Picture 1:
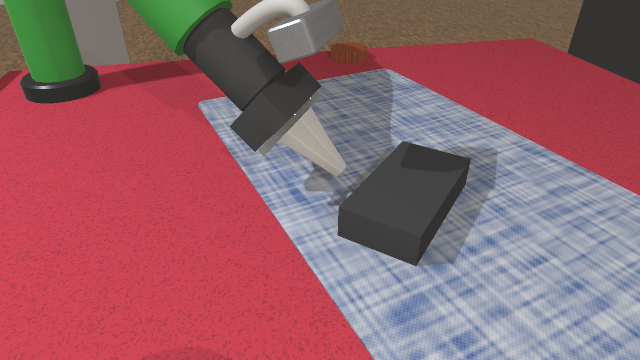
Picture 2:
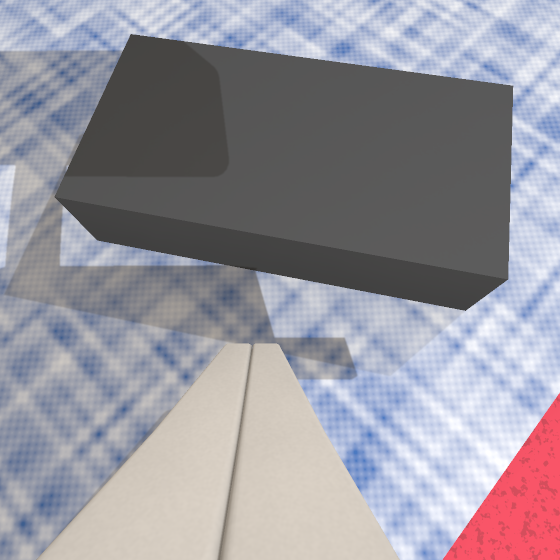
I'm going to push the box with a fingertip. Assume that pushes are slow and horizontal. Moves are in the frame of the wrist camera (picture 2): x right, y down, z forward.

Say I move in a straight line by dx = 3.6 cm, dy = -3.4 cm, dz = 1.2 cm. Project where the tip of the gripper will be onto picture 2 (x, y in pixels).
(384, 224)

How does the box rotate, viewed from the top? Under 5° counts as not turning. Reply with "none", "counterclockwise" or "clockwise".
counterclockwise

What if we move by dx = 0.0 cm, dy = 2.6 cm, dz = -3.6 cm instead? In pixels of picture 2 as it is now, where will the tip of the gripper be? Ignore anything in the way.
(239, 551)

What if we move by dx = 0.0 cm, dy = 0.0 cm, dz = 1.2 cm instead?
(255, 347)
